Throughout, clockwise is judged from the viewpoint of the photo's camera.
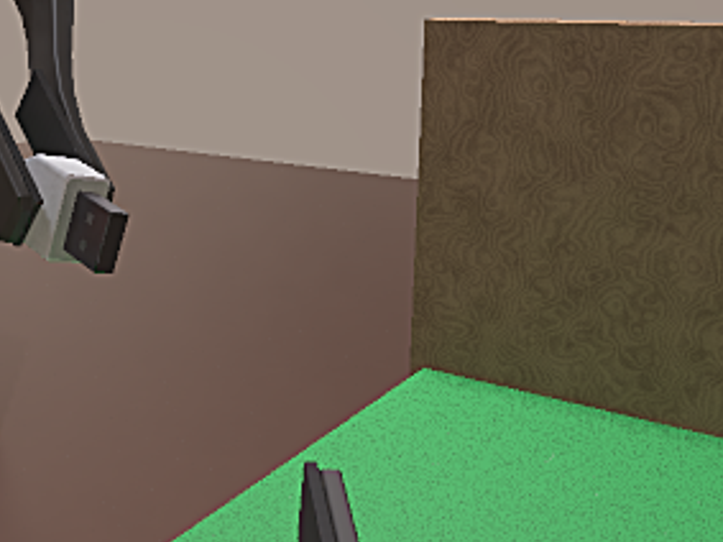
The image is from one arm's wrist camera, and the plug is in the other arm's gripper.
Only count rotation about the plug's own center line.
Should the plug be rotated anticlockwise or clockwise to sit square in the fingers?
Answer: Anticlockwise
